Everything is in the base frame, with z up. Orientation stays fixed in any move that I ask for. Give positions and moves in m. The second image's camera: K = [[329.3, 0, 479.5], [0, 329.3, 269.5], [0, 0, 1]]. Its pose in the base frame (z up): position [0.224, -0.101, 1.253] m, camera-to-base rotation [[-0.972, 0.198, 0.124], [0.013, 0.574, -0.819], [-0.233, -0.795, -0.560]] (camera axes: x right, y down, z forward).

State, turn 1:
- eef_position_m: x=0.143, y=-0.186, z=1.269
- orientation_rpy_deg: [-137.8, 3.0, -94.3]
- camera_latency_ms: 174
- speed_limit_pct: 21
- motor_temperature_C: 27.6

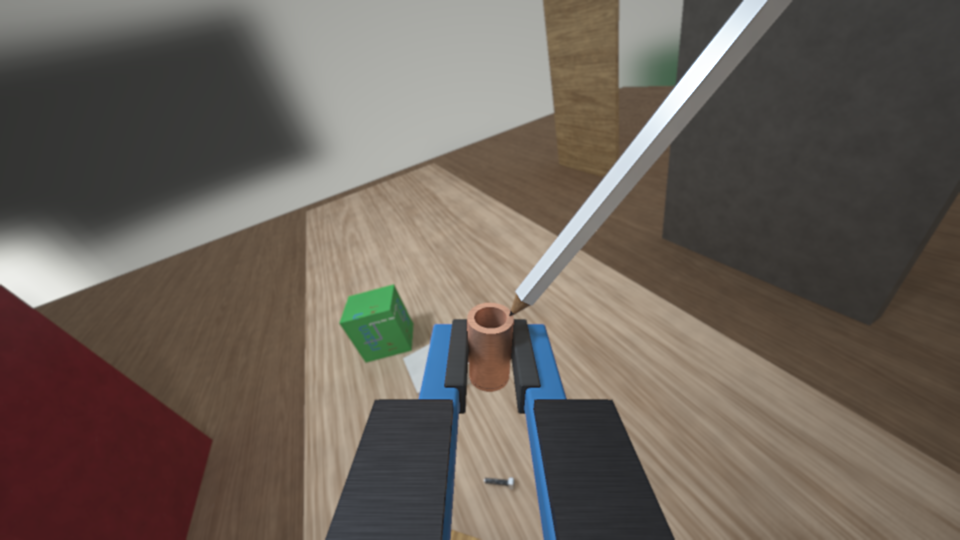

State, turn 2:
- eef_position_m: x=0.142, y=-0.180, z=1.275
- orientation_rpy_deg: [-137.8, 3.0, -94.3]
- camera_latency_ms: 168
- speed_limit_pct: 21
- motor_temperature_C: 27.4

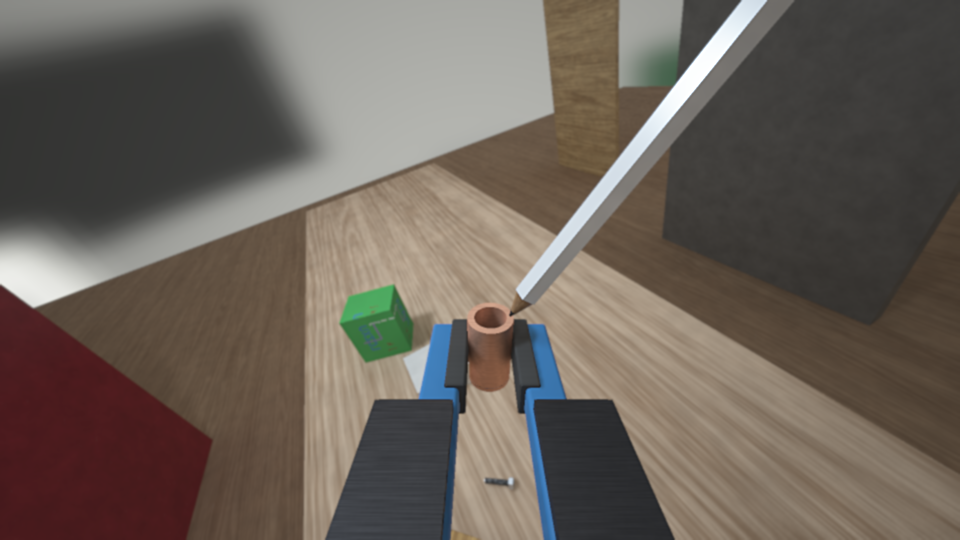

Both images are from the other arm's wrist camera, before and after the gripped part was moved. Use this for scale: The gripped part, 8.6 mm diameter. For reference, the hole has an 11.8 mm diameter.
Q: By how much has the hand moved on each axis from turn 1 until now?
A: x=-0.001, y=0.006, z=0.006
